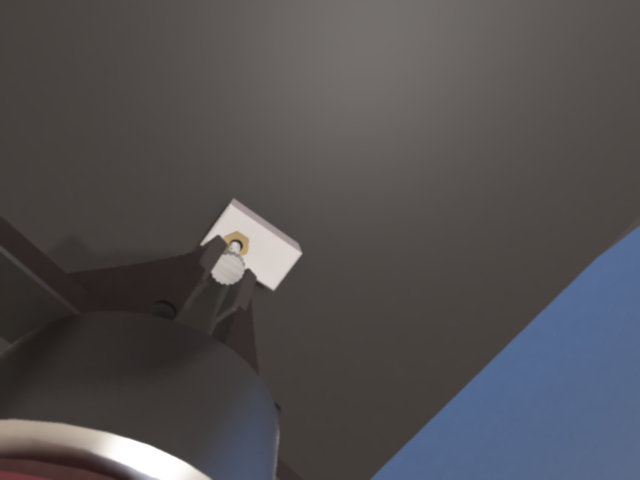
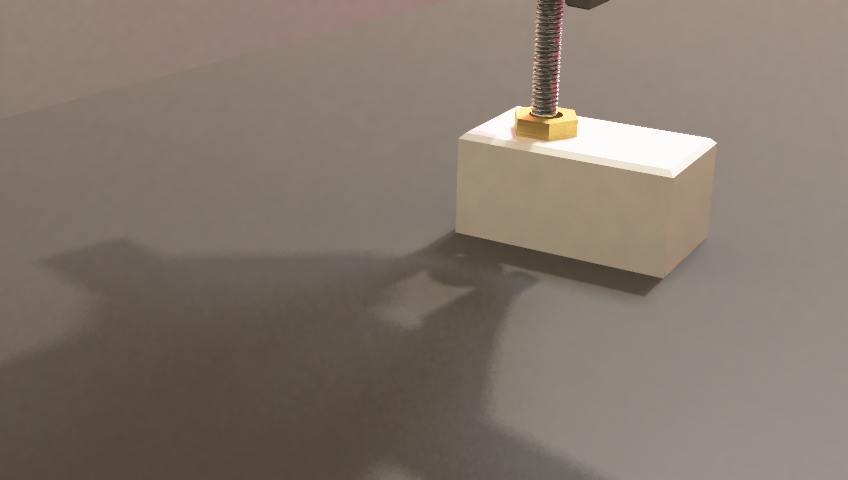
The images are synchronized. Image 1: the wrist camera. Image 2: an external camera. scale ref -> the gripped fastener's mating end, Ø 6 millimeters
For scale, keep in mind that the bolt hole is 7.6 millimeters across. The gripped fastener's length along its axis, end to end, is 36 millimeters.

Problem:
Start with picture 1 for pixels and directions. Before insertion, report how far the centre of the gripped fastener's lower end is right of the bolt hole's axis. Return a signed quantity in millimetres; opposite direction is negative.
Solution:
-0.4

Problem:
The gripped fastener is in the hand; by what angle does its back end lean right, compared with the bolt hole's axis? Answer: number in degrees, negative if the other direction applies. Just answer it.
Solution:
0.0
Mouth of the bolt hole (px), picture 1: (235, 245)
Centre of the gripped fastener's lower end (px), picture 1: (234, 246)
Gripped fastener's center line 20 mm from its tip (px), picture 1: (231, 258)
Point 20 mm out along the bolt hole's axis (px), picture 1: (232, 257)
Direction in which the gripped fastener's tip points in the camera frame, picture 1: [-0.17, -0.26, 0.95]
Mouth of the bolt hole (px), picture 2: (546, 114)
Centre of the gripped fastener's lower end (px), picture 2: (544, 114)
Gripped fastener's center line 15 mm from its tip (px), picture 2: (547, 47)
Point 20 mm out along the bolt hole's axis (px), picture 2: (551, 24)
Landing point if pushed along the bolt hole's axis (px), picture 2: (544, 114)
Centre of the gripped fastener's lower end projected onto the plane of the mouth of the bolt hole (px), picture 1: (234, 246)
